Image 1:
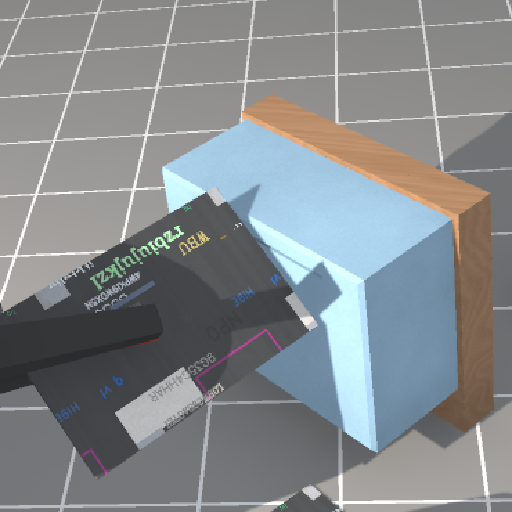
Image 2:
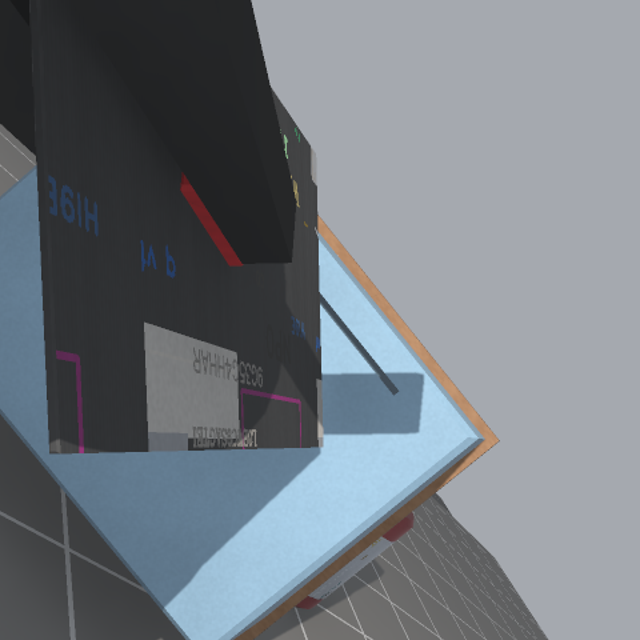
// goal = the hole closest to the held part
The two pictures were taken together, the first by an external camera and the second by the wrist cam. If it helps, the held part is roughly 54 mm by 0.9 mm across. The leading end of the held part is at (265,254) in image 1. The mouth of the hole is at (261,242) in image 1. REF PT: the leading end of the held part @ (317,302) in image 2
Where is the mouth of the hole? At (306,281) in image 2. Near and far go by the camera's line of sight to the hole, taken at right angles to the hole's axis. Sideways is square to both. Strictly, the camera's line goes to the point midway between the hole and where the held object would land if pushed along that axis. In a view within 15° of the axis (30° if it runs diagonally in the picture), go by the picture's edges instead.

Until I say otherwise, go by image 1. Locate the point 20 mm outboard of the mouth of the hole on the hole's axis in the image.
(214,272)
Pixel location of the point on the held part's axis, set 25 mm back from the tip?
(206,293)
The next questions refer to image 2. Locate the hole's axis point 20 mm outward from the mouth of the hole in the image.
(274,256)
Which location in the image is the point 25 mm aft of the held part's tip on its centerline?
(277,273)
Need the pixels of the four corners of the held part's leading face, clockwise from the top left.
(311,162), (316,162), (323,439), (318,440)
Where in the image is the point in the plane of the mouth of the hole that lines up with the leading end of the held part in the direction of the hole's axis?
(321,305)
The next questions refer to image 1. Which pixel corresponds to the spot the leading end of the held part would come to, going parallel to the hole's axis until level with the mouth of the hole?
(272,250)
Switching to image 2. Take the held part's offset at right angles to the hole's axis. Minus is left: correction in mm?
-2.9 mm
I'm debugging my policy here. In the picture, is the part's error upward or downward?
Downward
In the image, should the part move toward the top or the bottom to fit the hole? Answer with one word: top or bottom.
top
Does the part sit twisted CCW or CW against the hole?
It sits twisted 38° CW.
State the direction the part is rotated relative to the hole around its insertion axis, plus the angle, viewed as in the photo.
clockwise, 38°
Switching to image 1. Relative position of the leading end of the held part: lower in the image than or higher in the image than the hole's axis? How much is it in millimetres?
4.1 mm lower
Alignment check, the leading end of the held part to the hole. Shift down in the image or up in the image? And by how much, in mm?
4.1 mm up
